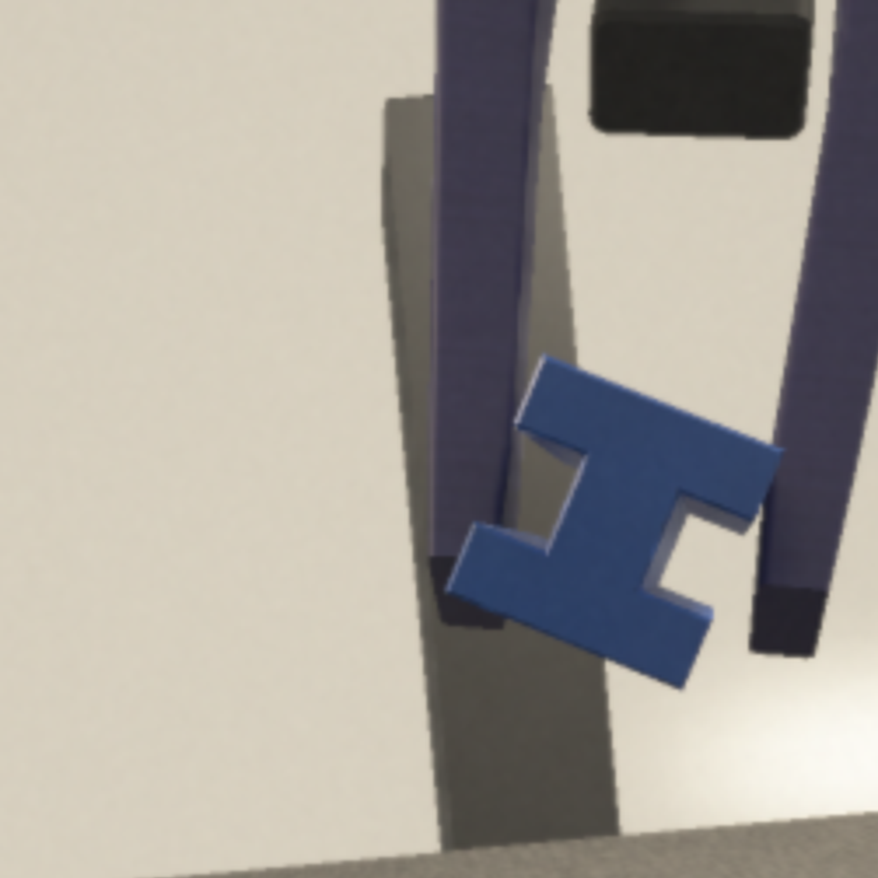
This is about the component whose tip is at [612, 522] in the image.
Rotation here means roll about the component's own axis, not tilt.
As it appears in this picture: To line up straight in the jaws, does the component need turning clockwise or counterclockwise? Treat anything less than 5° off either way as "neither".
Counterclockwise
